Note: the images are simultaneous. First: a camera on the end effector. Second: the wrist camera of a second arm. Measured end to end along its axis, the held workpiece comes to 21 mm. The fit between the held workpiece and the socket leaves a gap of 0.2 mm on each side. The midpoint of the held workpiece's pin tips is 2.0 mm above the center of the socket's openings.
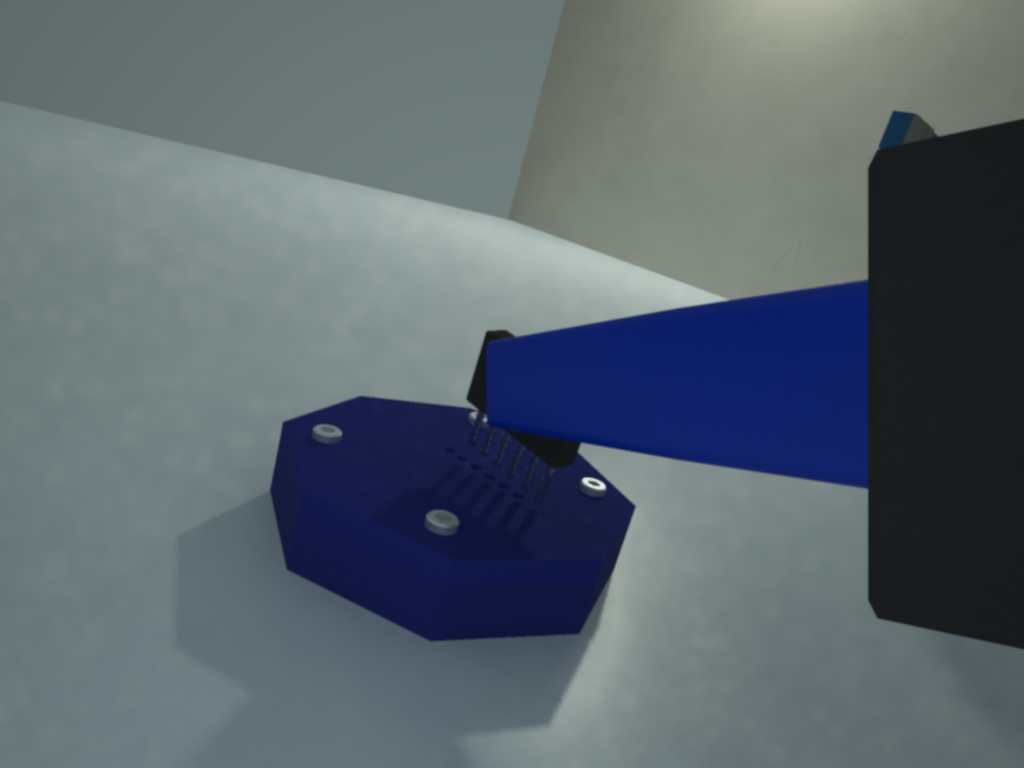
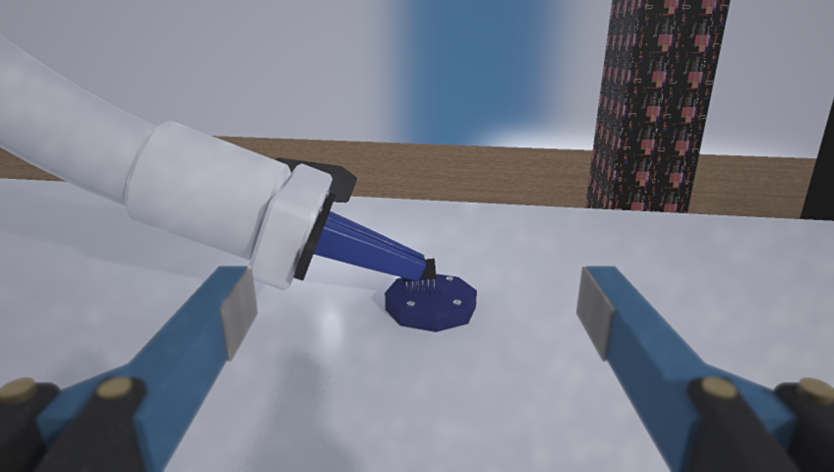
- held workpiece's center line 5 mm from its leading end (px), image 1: [511, 446]
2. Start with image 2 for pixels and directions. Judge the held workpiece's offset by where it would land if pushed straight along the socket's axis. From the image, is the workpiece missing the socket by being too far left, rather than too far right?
Yes
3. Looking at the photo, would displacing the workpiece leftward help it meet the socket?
No
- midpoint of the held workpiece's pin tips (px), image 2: [420, 290]
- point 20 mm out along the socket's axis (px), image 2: [427, 265]
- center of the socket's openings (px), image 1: [482, 471]
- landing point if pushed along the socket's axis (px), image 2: [420, 293]
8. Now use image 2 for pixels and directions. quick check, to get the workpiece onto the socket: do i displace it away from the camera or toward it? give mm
away from the camera, 0.7 mm
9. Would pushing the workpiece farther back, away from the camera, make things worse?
No
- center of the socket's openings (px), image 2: [426, 292]
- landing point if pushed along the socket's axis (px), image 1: [500, 482]
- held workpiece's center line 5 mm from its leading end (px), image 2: [420, 283]
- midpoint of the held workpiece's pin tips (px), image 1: [503, 471]
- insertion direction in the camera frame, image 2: [-0.01, 0.94, 0.35]
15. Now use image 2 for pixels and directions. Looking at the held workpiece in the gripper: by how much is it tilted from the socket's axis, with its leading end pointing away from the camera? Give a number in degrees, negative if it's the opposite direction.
-3.0
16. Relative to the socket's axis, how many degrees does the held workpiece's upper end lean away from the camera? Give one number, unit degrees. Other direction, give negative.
3.0
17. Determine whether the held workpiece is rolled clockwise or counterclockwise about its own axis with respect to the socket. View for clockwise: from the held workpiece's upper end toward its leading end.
clockwise
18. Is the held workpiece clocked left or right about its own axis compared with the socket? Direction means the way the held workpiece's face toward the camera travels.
left
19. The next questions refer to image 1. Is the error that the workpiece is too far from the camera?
No
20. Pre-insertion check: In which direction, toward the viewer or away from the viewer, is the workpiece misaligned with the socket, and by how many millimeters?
Toward the viewer, 2.4 mm
